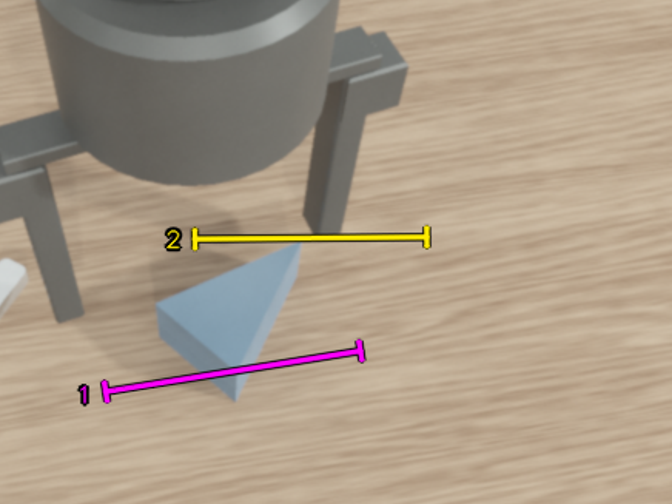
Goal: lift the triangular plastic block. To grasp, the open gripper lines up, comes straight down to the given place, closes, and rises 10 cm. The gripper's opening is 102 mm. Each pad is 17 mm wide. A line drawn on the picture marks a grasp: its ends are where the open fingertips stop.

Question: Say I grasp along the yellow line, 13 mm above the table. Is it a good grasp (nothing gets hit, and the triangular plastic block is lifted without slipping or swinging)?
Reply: No.
